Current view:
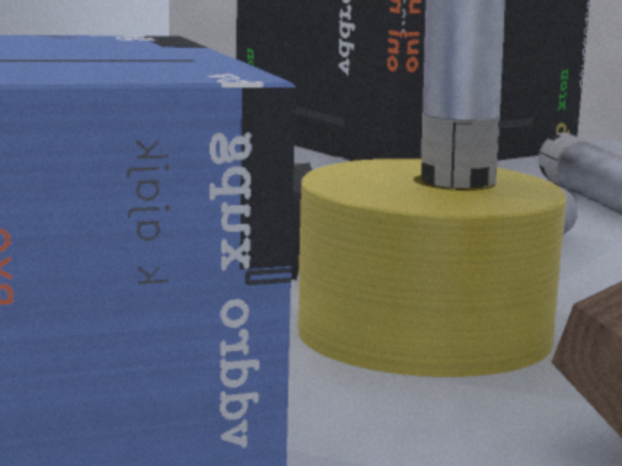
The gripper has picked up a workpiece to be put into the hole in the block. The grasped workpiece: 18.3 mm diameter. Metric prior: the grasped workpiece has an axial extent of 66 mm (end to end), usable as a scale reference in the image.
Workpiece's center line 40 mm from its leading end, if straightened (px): [469, 11]
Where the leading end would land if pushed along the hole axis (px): [458, 183]

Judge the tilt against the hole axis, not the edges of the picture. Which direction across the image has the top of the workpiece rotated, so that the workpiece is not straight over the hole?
Left

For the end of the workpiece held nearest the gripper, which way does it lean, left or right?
left

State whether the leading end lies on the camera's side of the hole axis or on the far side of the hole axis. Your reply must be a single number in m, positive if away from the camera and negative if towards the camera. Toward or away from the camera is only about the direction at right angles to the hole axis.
-0.0015
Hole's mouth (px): [454, 181]
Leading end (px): [458, 181]
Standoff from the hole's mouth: 0.0004 m
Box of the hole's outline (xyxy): [412, 173, 495, 190]

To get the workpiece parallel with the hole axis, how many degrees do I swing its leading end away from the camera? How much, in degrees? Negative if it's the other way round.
0
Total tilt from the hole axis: 2°
